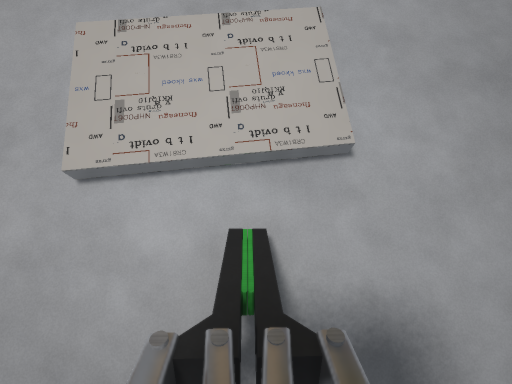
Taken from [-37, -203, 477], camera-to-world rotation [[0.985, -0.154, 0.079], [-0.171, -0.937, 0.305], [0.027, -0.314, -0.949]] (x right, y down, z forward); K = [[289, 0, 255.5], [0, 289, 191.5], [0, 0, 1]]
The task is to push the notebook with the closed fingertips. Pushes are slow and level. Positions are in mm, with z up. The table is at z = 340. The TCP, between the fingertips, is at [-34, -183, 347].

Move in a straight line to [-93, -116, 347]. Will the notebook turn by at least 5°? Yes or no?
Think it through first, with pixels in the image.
The push goes from [247, 238] to [110, 127].
In the image, it goes mostly left.
The center of mass is at [208, 86].
The push's line passes below the center of mass.
Pushing left, below the center of mass, turns it clockwise.
Answer: Yes

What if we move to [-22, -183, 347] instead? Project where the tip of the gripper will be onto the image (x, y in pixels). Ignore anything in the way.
[273, 234]

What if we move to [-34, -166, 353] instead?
[241, 200]

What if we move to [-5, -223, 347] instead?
[332, 324]
